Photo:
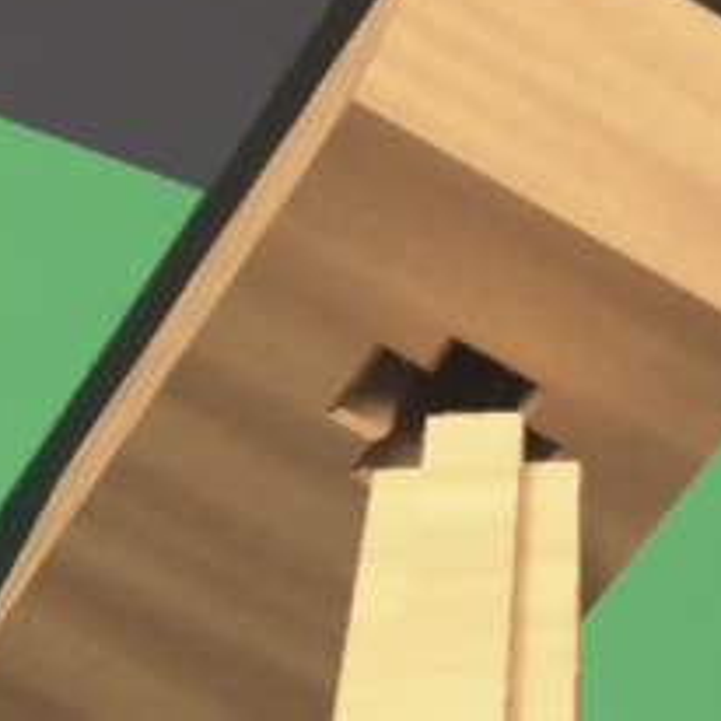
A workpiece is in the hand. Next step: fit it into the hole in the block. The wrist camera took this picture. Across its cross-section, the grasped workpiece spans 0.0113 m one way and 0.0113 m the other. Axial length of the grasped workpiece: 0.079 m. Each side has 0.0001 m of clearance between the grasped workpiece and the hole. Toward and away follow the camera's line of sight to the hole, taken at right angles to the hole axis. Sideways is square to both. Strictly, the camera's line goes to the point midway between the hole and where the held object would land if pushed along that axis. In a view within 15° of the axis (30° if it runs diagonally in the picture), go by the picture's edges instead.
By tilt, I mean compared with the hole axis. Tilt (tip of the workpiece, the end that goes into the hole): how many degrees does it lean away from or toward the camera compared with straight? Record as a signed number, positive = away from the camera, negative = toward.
21°

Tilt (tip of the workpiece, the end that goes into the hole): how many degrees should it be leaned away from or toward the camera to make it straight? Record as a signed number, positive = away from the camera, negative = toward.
-21°

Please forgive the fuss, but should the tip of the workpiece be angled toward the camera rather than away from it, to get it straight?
Yes

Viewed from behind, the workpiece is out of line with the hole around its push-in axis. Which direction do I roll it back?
Clockwise

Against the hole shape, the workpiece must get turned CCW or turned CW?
CW

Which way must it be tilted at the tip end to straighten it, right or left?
right

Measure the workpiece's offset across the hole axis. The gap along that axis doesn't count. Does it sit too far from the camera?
Yes.

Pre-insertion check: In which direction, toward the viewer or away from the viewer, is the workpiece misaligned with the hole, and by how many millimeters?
Away from the viewer, 1.1 mm

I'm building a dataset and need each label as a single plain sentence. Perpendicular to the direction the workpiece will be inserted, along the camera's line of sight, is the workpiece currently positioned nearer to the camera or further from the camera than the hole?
It is positioned further from the camera.

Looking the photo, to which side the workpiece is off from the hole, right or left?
Right

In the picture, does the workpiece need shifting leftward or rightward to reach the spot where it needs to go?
It needs shifting leftward.
